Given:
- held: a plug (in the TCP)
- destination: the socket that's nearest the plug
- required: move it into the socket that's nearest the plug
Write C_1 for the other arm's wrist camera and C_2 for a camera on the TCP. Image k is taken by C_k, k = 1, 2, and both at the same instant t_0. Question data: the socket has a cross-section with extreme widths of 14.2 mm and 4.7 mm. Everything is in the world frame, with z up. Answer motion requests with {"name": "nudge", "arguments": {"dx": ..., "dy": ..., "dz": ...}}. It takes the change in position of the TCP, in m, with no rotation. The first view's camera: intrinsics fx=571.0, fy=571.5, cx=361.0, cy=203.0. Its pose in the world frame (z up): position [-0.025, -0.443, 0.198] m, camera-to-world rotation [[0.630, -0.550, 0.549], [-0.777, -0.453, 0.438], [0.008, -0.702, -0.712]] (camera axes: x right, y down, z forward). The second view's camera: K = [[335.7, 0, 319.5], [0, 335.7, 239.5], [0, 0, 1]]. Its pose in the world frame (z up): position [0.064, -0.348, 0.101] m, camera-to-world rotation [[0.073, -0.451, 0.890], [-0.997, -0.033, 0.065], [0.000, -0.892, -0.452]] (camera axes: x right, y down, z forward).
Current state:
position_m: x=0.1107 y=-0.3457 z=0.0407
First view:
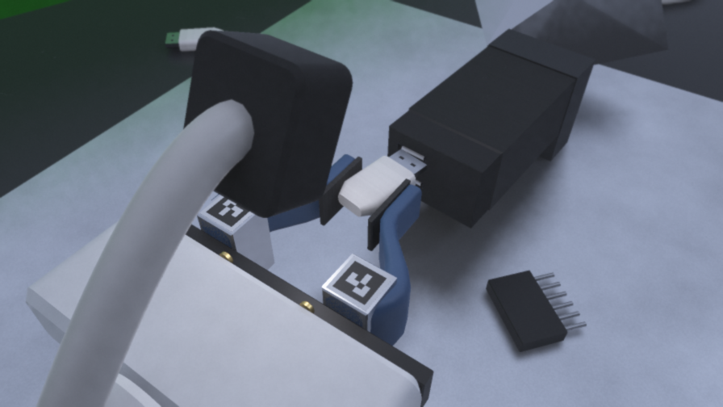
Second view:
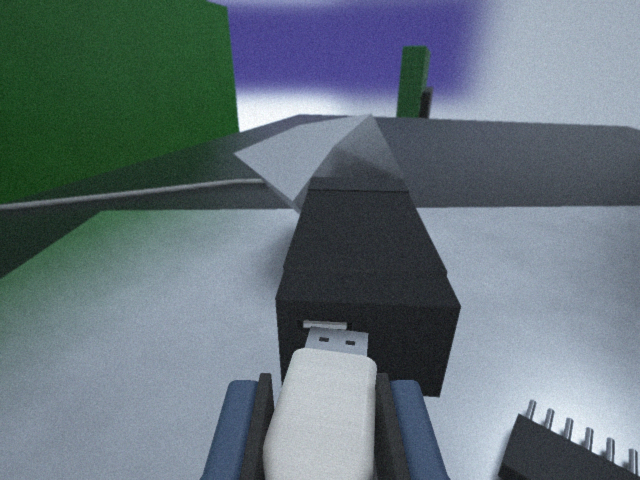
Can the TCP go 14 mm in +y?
{"name": "nudge", "arguments": {"dx": 0.0000, "dy": 0.0140, "dz": 0.0000}}
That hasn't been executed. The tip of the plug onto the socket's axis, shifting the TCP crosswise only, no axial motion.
{"name": "nudge", "arguments": {"dx": 0.0000, "dy": 0.0038, "dz": -0.0012}}
